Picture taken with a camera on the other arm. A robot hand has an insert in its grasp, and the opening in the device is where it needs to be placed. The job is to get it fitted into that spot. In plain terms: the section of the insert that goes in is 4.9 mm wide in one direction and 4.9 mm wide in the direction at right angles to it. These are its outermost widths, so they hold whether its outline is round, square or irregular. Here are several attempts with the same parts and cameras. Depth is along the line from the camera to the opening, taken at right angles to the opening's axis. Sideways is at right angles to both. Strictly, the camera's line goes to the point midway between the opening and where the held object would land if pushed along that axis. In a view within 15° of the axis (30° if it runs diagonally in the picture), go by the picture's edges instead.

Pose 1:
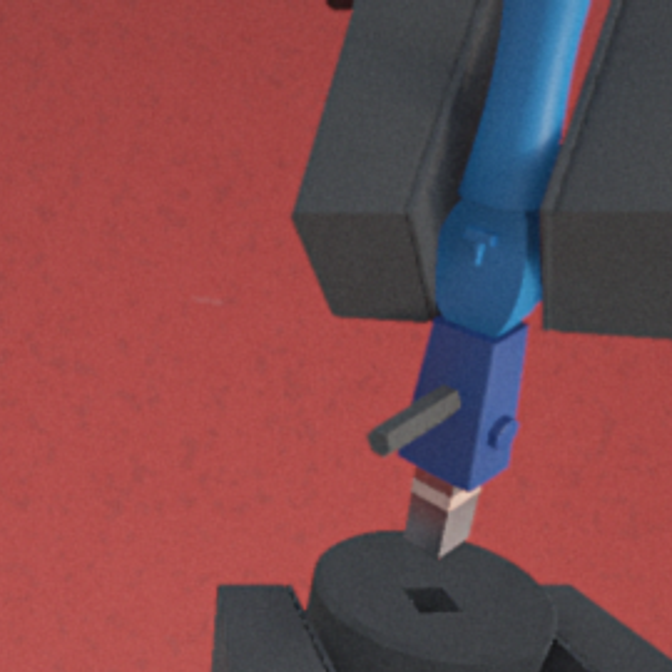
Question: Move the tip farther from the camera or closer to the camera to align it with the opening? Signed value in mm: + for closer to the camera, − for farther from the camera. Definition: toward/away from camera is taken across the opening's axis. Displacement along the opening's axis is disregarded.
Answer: -1
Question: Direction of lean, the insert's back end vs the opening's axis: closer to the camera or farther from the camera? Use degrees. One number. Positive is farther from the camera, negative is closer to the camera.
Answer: -14.4
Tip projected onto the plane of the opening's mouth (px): (417, 600)

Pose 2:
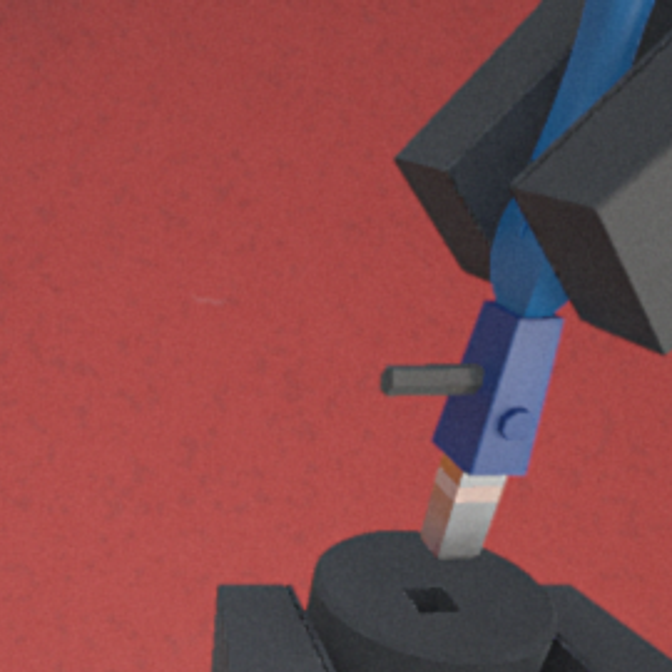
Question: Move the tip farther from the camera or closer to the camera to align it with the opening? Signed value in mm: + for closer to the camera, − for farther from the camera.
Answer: 0
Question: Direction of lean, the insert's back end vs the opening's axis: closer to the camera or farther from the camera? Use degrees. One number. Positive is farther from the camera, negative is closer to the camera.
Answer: -0.1
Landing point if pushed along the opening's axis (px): (431, 599)

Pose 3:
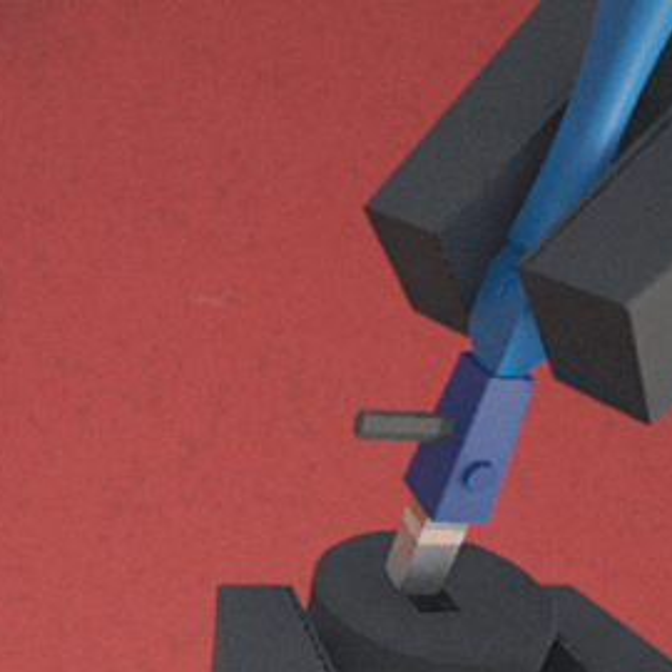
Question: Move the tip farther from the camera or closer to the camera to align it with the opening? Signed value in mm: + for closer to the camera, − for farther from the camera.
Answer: -2
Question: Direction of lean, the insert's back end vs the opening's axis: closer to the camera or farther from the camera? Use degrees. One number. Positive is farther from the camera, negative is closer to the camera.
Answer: -2.0
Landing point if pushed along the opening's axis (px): (405, 600)

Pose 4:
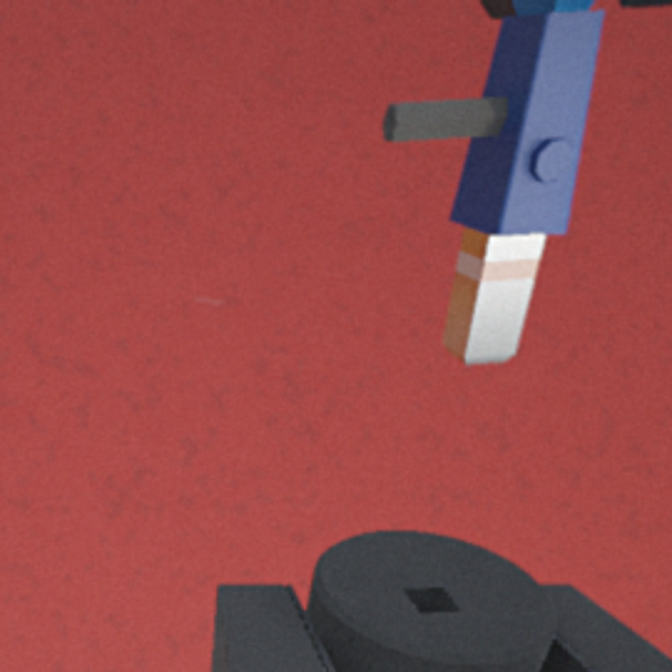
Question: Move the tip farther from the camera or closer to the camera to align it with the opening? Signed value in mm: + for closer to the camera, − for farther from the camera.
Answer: -2
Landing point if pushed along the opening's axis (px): (404, 602)

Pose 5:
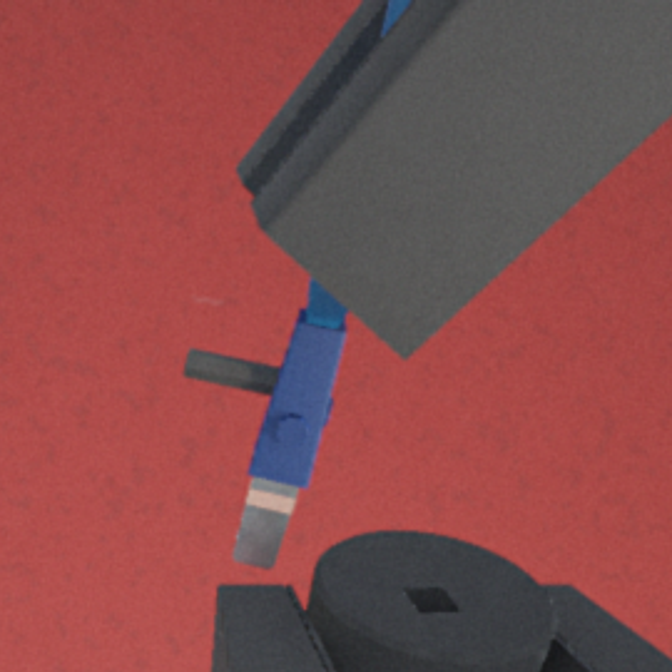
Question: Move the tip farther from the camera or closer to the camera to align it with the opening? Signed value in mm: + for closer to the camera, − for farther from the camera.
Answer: -9
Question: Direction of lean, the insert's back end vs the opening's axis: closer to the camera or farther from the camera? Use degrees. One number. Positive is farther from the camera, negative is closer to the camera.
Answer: 3.2
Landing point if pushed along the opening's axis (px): (246, 600)

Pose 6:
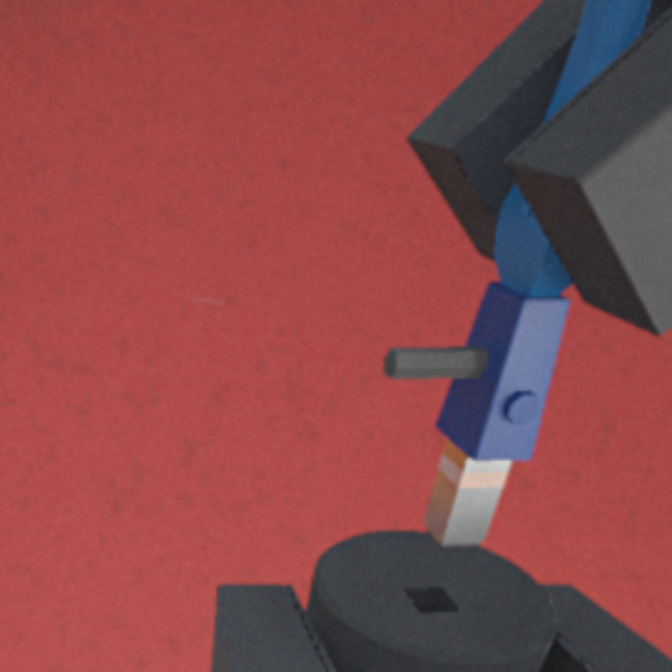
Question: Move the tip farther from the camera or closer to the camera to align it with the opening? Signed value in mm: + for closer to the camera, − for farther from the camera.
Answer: 0
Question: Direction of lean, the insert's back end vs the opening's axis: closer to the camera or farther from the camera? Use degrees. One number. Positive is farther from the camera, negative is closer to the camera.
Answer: 0.0
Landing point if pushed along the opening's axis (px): (431, 599)

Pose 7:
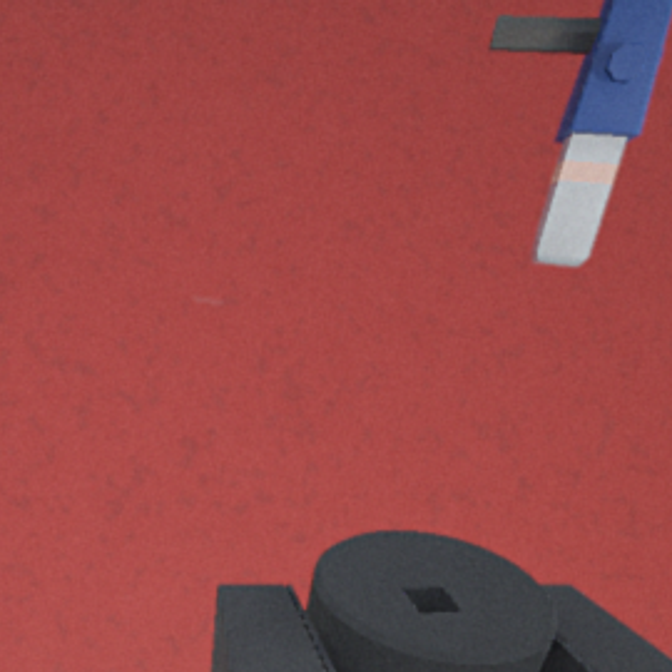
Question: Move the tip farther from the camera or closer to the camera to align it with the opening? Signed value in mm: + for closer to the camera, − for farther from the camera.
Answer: 15
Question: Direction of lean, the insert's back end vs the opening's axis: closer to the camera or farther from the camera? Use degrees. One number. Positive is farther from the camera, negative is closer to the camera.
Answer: 11.8
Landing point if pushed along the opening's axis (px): (463, 546)

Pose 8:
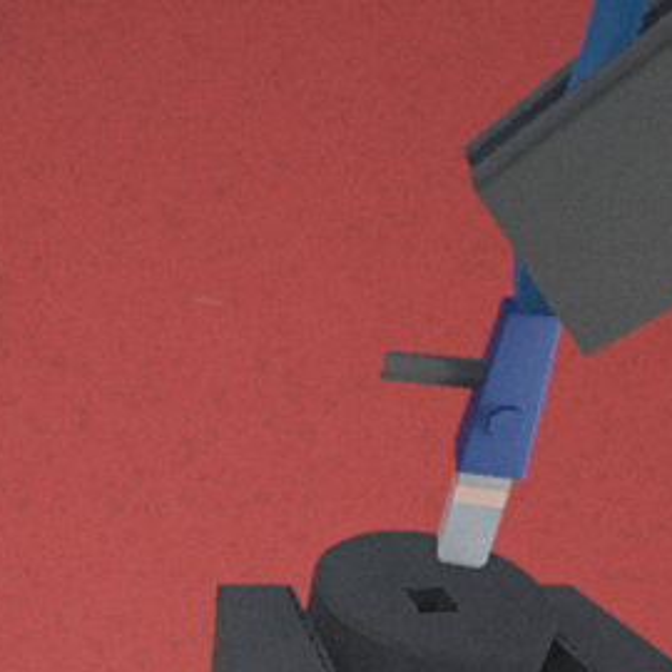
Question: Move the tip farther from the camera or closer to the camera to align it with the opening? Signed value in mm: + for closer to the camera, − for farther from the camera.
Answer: -2
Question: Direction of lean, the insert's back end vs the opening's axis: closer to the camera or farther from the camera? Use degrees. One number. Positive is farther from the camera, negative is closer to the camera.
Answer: 0.7
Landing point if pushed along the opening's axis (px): (440, 611)
